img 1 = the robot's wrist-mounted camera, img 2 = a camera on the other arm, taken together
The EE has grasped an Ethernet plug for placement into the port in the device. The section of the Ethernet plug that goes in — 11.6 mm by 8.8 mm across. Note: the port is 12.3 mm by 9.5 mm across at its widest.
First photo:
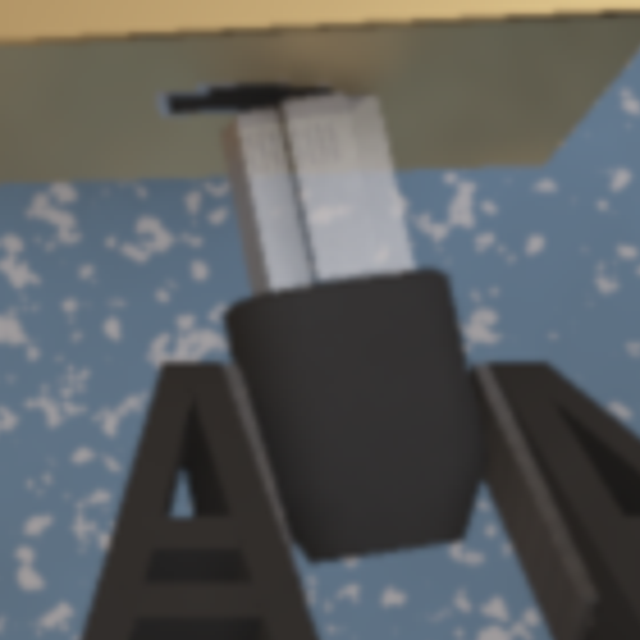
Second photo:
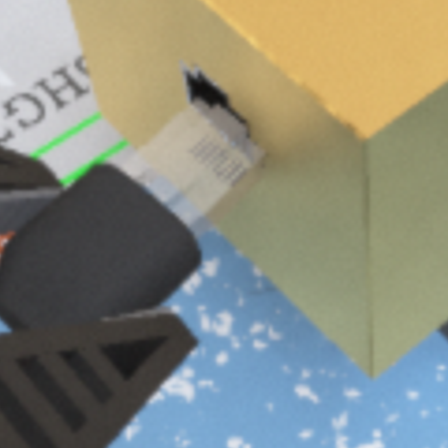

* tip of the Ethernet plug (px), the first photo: (296, 112)
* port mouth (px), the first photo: (242, 101)
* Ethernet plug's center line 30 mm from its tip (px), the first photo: (370, 472)
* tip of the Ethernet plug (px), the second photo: (231, 137)
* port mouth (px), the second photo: (216, 112)
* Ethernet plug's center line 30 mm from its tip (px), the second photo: (62, 294)
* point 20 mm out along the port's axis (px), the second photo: (90, 197)
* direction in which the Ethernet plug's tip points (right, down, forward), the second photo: [0.62, -0.66, 0.41]
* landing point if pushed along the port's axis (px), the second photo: (238, 132)
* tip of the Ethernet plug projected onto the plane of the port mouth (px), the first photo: (296, 99)

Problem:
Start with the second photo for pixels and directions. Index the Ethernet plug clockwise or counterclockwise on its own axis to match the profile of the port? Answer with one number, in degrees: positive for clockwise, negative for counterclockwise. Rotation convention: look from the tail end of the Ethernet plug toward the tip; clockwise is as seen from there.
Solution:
-11.7

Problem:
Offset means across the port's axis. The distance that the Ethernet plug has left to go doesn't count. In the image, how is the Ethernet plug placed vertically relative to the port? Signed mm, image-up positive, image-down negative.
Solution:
-3.7 mm

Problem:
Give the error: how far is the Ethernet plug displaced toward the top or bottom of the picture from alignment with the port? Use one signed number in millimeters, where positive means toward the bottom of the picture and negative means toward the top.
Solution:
+3.7 mm

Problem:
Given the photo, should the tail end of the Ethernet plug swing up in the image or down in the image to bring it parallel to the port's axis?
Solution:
up

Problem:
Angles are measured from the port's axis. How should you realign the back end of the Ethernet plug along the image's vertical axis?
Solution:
Tilt it up

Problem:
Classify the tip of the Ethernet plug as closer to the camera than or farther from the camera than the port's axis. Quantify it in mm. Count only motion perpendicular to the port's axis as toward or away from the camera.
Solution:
closer, 2.3 mm

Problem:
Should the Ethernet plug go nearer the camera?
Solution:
No

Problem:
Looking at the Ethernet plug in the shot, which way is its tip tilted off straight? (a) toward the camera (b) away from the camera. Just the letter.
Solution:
b
